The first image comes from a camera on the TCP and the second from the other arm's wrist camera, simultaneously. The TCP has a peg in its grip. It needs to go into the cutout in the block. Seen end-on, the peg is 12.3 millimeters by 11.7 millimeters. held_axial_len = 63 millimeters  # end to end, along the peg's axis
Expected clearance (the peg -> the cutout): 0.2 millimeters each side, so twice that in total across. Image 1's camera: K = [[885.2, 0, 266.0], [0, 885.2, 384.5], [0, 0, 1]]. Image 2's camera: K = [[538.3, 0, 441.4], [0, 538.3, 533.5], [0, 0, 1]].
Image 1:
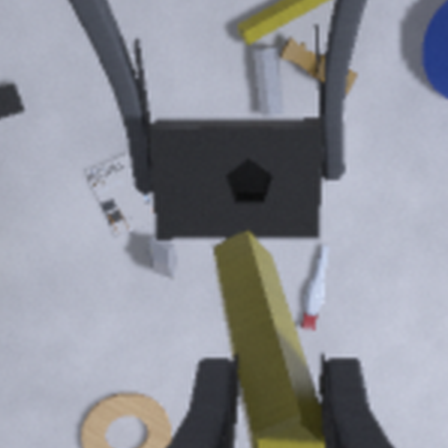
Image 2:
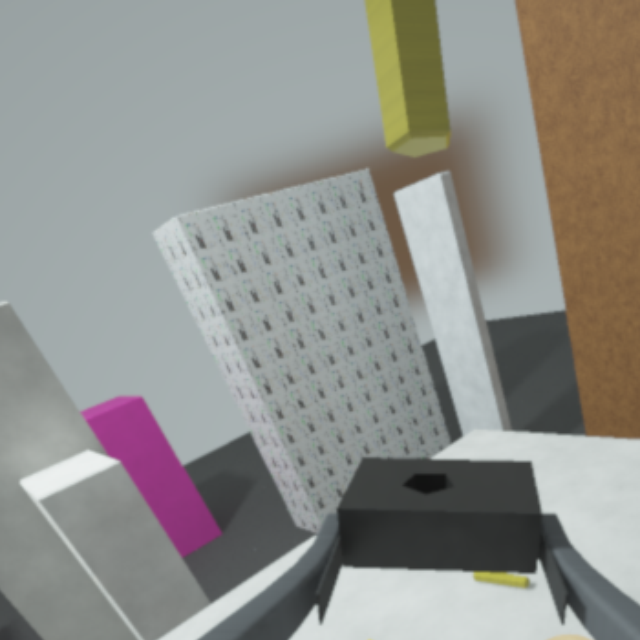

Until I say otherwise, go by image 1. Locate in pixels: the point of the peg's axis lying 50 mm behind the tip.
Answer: (276, 402)

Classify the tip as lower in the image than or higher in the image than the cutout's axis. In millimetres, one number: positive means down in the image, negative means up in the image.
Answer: 0.1

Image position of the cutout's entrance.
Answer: (249, 183)

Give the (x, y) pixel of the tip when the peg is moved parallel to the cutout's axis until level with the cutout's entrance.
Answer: (249, 183)

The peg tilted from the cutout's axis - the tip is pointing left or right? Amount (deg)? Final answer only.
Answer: left, 9°

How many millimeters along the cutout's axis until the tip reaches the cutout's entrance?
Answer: 66.6 mm

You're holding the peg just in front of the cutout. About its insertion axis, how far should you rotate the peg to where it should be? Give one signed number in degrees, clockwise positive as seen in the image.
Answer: -14°

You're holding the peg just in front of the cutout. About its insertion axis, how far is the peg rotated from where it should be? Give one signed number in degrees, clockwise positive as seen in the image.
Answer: +14°

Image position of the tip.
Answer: (239, 257)

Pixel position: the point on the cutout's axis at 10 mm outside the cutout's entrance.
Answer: (248, 192)

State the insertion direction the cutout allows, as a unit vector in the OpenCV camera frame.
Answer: [0.01, -0.43, 0.90]

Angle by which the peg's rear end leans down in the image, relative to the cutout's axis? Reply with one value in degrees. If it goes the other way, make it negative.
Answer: 9

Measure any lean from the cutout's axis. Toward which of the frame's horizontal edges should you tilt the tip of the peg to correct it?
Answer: Toward the bottom edge

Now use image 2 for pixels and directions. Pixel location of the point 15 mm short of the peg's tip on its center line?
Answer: (408, 43)

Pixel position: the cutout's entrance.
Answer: (428, 482)

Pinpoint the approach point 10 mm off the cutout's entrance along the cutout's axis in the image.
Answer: (427, 443)

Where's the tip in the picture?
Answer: (422, 146)

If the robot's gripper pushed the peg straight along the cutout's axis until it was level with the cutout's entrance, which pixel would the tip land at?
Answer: (428, 482)

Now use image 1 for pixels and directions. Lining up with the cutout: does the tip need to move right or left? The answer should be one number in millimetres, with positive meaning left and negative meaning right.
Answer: 0.0

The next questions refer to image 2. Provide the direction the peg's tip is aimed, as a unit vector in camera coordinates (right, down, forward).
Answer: [0.14, 0.93, 0.34]
